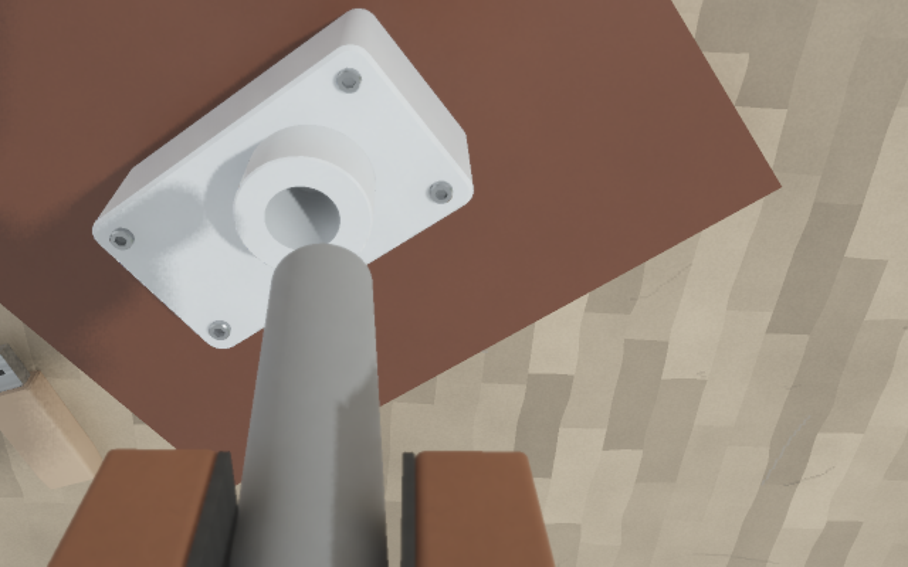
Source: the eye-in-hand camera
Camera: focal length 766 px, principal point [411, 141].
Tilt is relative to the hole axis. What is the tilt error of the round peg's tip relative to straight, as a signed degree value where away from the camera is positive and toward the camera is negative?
+3°
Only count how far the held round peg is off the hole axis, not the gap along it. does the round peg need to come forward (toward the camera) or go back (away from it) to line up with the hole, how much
back, 15.4 mm
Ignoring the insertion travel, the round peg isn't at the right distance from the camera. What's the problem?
It's too close to the camera.
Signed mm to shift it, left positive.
4.7 mm
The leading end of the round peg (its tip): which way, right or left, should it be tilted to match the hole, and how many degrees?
Right, 4°
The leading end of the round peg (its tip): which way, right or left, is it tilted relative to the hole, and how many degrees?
Left, 4°
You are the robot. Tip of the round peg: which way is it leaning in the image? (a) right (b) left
b
